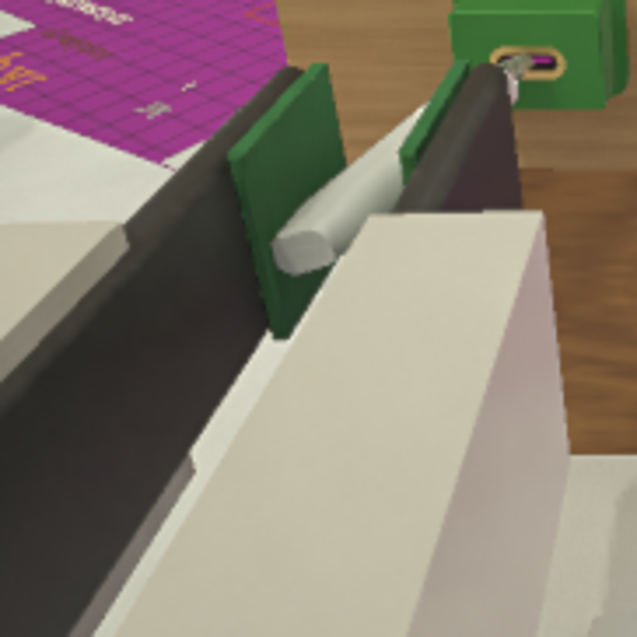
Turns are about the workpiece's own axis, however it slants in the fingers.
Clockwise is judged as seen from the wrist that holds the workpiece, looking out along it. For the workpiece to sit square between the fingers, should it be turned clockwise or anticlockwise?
Clockwise
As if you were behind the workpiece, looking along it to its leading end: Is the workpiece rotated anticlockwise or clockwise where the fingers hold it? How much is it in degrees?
Anticlockwise, 27°
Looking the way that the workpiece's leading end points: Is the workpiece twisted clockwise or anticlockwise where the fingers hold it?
Anticlockwise
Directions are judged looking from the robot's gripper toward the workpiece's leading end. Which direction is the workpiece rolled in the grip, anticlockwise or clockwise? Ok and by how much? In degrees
Anticlockwise, 27°
